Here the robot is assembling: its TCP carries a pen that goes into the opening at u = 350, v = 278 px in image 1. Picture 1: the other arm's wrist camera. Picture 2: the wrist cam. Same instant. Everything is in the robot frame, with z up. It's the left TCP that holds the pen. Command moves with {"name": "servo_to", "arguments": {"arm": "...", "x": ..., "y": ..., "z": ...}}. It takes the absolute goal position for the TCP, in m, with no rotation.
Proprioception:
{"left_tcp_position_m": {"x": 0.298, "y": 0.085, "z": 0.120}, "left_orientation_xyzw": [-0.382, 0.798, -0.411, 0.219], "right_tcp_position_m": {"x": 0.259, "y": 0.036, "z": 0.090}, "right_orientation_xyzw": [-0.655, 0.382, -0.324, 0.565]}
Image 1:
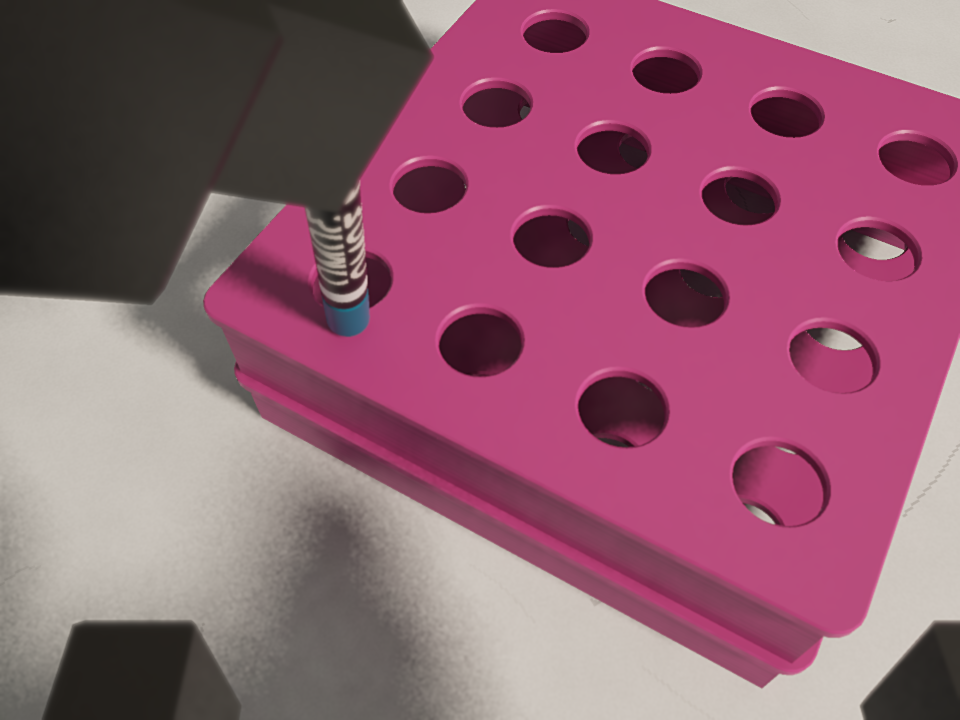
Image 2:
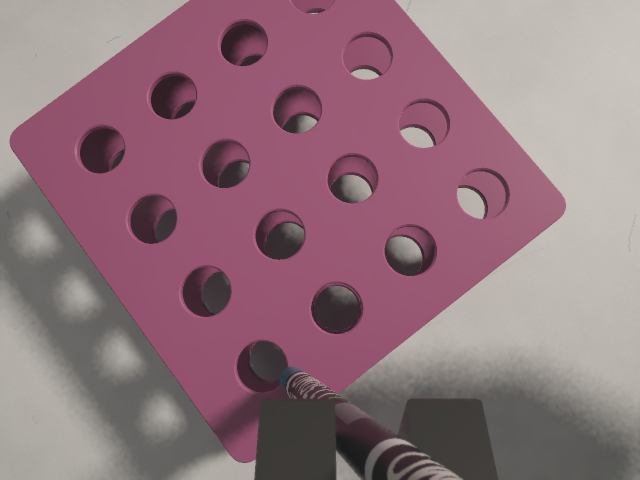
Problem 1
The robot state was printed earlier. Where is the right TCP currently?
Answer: {"x": 0.259, "y": 0.036, "z": 0.090}
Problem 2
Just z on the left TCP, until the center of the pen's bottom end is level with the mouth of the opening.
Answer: {"name": "servo_to", "arguments": {"arm": "left", "x": 0.298, "y": 0.085, "z": 0.119}}
